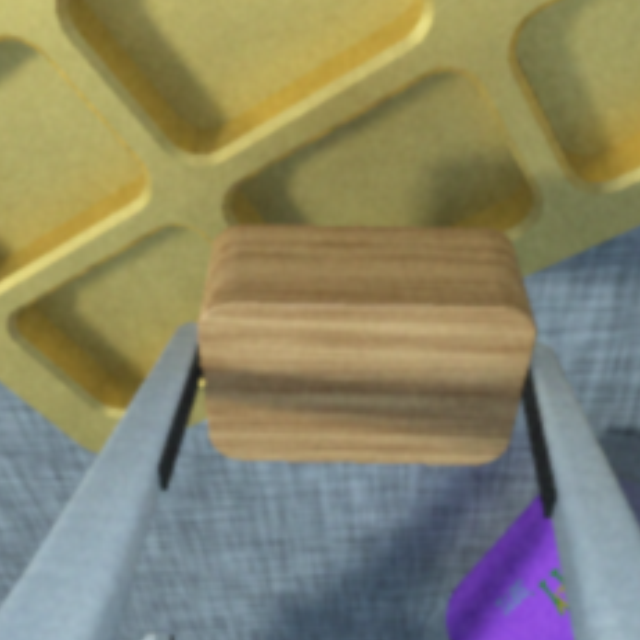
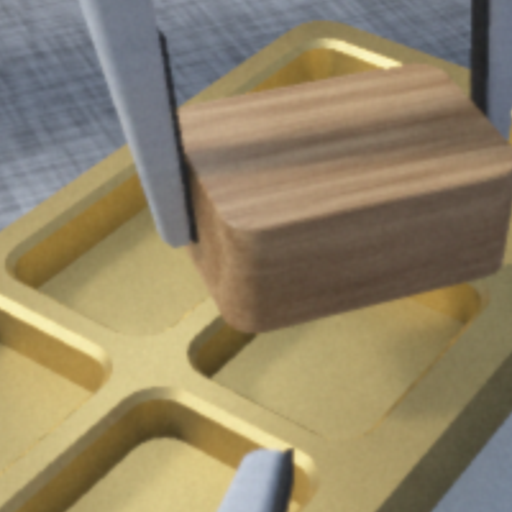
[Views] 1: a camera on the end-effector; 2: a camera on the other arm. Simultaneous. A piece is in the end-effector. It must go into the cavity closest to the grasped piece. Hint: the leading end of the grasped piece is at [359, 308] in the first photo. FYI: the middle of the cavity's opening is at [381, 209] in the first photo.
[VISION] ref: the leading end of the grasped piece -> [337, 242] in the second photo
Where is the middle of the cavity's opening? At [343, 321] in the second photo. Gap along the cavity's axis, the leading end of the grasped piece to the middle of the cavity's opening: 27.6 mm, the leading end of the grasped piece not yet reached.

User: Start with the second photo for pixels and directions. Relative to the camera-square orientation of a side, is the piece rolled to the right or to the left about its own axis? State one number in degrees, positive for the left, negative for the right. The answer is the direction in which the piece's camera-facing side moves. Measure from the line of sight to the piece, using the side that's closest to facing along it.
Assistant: -25
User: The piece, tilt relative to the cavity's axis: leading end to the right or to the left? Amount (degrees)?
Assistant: 0°
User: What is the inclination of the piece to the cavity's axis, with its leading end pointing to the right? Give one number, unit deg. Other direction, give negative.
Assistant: 0
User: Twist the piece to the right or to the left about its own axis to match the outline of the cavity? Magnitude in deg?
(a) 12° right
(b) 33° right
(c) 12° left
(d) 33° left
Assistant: b
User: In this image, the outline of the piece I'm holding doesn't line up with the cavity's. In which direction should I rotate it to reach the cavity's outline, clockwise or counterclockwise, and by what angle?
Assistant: Counterclockwise, 33°.
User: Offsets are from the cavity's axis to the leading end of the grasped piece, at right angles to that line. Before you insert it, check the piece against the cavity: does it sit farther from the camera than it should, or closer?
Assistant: Closer
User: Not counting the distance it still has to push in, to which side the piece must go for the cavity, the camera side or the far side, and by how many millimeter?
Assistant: To the far side, 7.9 mm.
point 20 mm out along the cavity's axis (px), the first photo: [385, 262]
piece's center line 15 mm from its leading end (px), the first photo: [361, 358]
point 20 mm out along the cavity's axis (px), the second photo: [347, 249]
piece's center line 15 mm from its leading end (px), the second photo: [340, 179]
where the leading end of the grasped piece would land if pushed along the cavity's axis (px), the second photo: [331, 345]
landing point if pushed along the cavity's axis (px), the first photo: [356, 231]
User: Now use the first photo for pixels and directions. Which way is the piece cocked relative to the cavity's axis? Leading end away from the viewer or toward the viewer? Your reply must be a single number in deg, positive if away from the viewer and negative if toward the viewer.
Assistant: 0
